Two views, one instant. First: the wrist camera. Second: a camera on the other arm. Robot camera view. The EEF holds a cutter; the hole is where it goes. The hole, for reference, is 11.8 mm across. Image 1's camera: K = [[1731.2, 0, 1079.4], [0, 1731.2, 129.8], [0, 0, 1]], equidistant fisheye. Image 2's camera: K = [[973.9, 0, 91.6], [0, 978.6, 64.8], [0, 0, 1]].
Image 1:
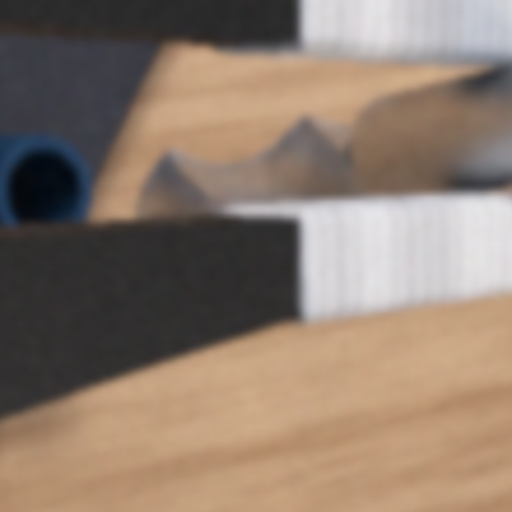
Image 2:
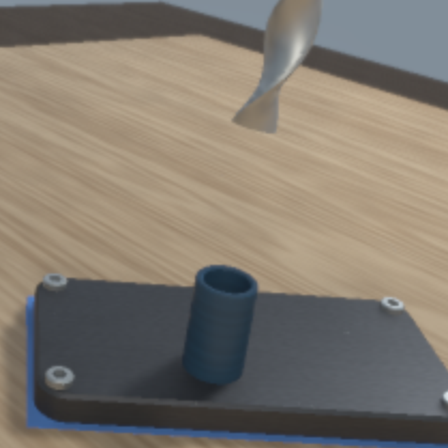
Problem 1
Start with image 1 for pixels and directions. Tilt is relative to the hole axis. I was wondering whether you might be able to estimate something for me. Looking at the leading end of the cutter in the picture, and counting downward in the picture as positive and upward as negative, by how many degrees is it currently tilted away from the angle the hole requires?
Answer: +8°
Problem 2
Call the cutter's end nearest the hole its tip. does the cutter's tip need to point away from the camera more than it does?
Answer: yes
